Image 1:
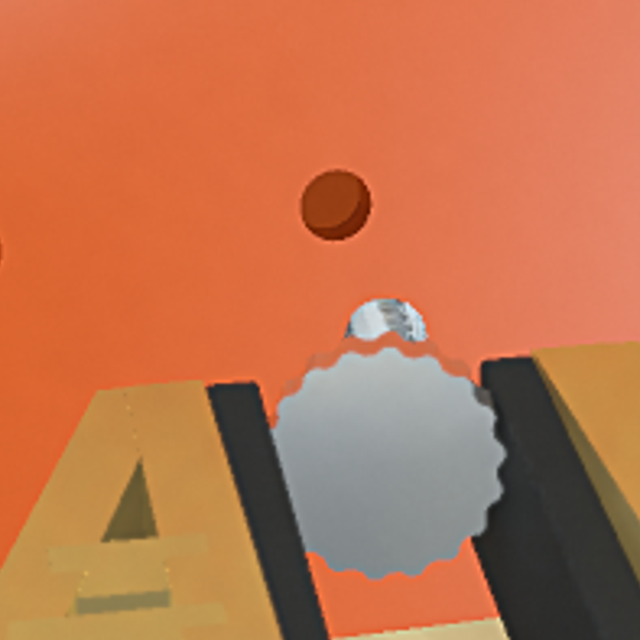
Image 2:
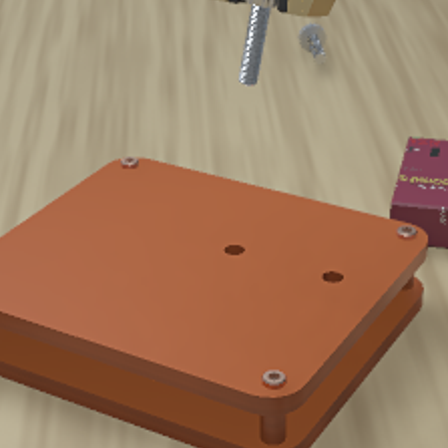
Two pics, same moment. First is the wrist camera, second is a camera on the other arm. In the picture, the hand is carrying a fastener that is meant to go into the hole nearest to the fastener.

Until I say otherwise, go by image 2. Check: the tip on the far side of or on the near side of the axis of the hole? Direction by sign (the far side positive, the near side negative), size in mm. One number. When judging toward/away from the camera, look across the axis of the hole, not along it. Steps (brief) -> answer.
Image 2: tip at (247, 81), hole at (234, 249)
Image 1: tip at (385, 336), hole at (335, 205)
Let g be the gap along the axis, d the offset away from image 2's camera, and s the offset to the right in image 2
s ≈ 2.8 mm
In image 2 it looks 34.4 mm out along the axis: 0.87 g + 0.5 d = 34.4
In image 1 it looks 6.3 mm out along the axis: 0.25 g + 0.96 d - 0.11 s = 6.3
Solving: g = 41.8 mm, d = -4.0 mm
Final answer: -4.0
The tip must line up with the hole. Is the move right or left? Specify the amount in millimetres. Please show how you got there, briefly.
Tip at (247, 81), hole at (234, 249)
Gap along the axis ≈ 42.1 mm
Pushed straight in, it lands at (247, 259)
Its miss has a component of 12.6 px right
Scale that way ≈ 4.48 px/mm
Offset = 12.6 / 4.48 = 2.8 mm
Final answer: Left, 2.8 mm
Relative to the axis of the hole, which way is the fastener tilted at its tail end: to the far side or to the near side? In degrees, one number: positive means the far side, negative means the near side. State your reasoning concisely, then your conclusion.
If it were straight, the fastener would be seen about 68° from end-on
It's seen about 62° from end-on
Its tail end leans 68 - 62 = 6° to the near side, so its tip points to the far side
Final answer: -6
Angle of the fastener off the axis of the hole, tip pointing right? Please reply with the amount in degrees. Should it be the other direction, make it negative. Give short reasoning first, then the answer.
Tip at (247, 81)
10 mm back along its center line: (255, 37)
If it were straight, that would be at (247, 34)
The difference has a component of 7.7 px right
At about 5.01 px/mm, that's 7.7 / 5.01 = 1.5 mm
Its tail end leans asin(1.5 / 10) = 9° that way, so its tip points left
Final answer: -9
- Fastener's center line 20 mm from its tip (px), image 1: (382, 454)
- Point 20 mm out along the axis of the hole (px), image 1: (394, 272)
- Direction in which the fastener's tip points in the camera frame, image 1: [0.13, -0.35, 0.93]
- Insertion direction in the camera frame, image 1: [-0.06, -0.35, 0.93]
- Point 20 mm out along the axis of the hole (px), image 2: (234, 169)
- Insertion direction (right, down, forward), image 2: [0.01, 0.85, 0.52]
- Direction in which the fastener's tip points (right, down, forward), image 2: [-0.14, 0.78, 0.62]
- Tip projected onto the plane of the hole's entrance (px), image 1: (264, 178)
